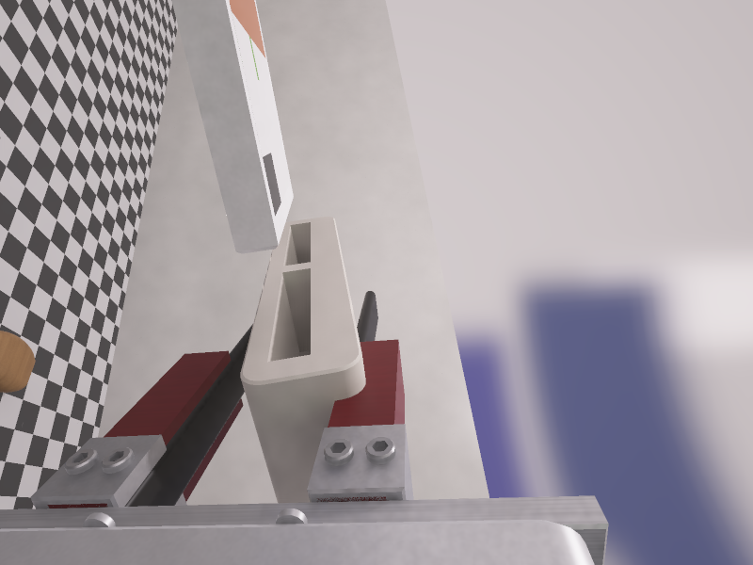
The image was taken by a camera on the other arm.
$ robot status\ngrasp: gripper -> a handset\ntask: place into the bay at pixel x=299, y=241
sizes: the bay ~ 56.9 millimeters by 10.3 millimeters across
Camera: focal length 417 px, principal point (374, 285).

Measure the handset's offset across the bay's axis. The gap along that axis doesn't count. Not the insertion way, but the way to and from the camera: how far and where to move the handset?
81.3 mm farther from the camera
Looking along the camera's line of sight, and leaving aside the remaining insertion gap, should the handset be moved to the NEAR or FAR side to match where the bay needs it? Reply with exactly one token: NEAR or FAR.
FAR
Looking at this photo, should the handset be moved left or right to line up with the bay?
It should be moved right.
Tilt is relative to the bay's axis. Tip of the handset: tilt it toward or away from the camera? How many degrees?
Away, 3°
